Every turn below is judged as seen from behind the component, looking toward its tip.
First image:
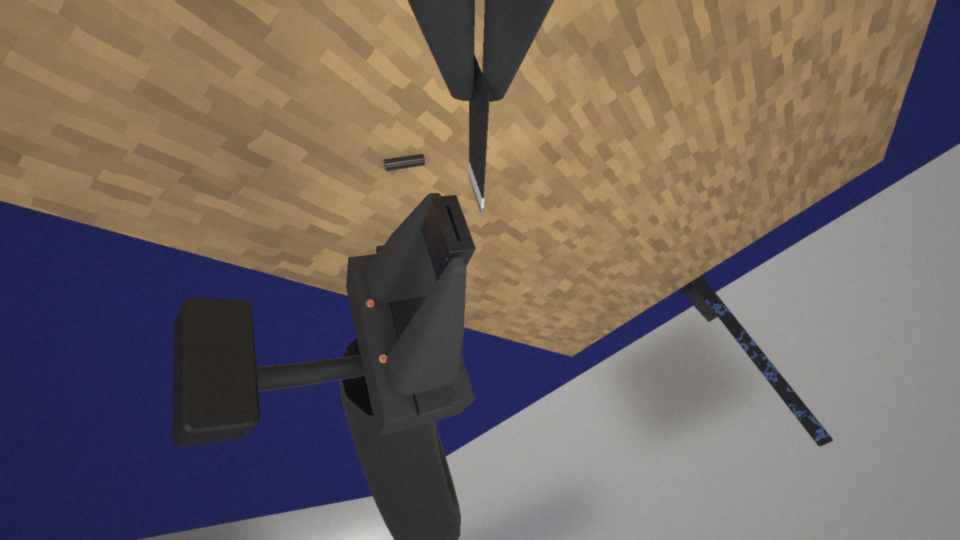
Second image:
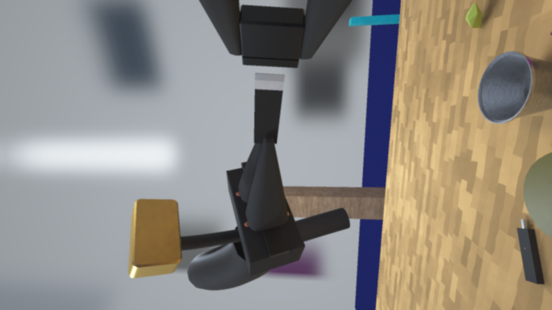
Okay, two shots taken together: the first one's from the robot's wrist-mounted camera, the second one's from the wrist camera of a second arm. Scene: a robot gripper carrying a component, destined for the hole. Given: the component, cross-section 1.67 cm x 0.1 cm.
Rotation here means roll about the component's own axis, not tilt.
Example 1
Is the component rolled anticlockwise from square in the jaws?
Yes

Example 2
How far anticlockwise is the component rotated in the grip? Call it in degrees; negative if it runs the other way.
17
